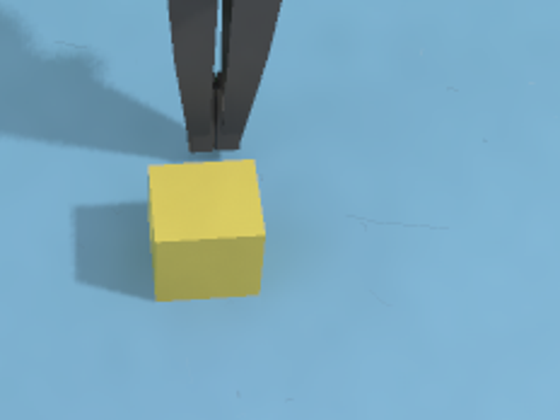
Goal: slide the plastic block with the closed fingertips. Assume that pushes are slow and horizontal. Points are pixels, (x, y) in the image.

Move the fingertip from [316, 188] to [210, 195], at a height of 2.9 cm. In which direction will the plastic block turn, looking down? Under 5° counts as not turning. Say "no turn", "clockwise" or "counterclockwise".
counterclockwise
